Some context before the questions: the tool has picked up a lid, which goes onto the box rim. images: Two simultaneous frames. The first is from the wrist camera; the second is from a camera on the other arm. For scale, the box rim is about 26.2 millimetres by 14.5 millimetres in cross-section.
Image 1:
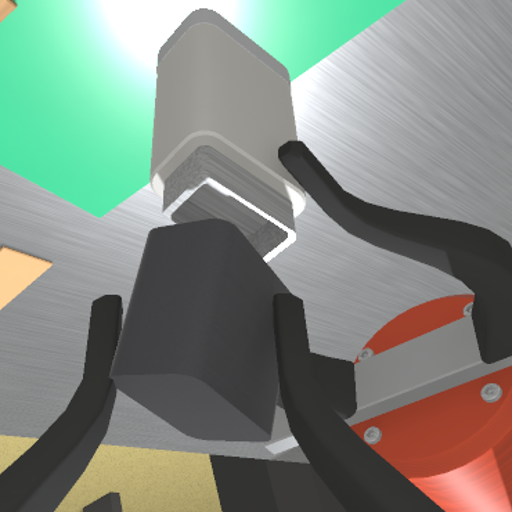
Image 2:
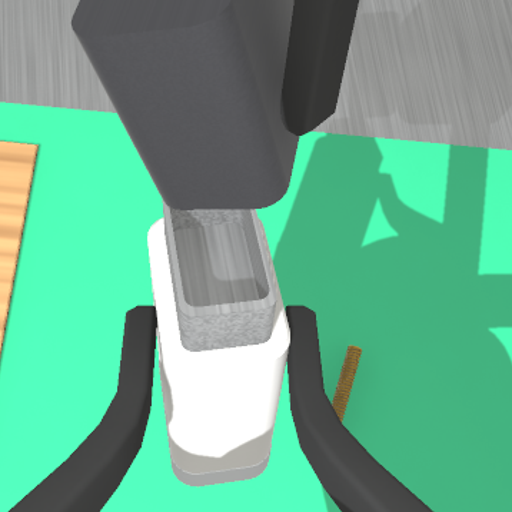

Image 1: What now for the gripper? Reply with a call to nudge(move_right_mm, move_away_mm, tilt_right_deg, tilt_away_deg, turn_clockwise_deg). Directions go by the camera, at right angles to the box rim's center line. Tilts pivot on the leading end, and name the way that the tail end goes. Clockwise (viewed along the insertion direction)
nudge(1.5, 6.7, 12, -12, -22)
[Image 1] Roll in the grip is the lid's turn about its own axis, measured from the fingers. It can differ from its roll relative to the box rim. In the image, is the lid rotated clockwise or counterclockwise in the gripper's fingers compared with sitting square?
counterclockwise
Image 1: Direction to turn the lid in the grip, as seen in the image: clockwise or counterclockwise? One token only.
clockwise
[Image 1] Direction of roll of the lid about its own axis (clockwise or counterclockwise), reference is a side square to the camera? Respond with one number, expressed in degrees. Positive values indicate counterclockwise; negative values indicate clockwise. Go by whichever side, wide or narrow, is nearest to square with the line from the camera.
35
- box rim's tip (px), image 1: (230, 226)
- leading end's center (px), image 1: (224, 267)
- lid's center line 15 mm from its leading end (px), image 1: (208, 341)
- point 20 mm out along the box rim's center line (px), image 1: (233, 300)
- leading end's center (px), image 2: (240, 127)
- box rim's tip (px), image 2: (216, 242)
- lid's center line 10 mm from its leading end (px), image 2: (220, 70)
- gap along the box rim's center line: 17.6 mm
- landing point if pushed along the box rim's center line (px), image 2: (236, 213)
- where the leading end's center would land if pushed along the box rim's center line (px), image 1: (222, 202)
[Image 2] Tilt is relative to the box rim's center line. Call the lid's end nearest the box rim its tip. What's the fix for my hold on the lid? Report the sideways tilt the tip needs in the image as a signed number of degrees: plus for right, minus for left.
-17°
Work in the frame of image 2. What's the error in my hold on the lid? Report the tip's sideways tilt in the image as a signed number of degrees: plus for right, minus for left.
17°
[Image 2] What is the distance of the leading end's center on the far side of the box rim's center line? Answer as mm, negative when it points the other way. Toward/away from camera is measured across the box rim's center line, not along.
6.3
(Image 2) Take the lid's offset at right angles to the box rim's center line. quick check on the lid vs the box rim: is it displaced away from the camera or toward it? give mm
away from the camera, 6.3 mm
